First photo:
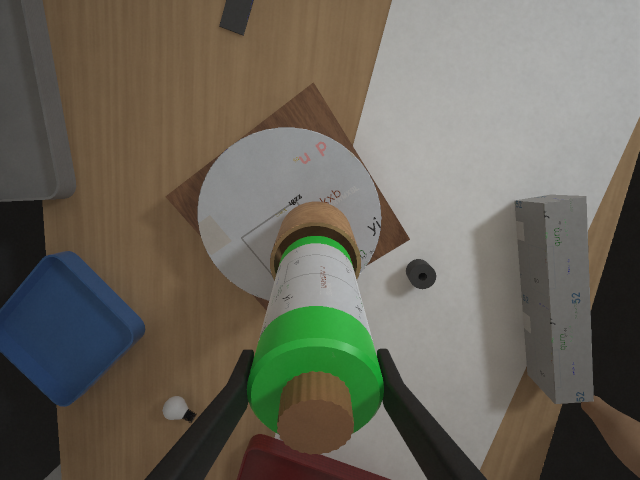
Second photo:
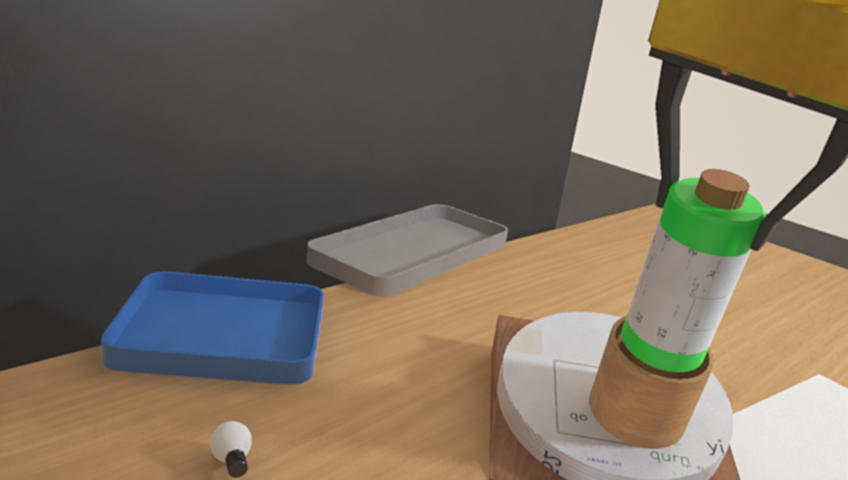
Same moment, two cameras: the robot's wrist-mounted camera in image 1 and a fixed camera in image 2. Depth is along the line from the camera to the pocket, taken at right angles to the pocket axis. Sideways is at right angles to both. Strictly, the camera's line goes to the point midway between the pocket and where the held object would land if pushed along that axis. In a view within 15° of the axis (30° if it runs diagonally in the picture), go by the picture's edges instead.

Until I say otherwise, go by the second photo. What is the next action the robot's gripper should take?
It's lined up and straight, so guide it straight in.
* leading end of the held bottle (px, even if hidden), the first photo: (315, 268)
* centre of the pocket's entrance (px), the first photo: (315, 265)
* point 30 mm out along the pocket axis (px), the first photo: (315, 285)
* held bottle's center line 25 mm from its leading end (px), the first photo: (315, 285)
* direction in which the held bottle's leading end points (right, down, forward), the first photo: [-0.01, -0.35, 0.94]
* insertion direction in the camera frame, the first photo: [-0.01, -0.35, 0.94]
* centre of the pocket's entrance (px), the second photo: (661, 345)
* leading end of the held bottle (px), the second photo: (661, 345)
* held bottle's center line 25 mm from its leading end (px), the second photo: (673, 315)
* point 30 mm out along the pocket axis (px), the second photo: (675, 310)
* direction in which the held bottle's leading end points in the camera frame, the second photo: [-0.11, 0.84, 0.54]
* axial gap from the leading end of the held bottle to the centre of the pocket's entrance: 2 mm
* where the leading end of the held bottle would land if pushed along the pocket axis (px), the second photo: (660, 347)
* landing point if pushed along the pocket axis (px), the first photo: (315, 267)
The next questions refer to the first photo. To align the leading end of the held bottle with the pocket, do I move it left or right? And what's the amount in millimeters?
0 mm
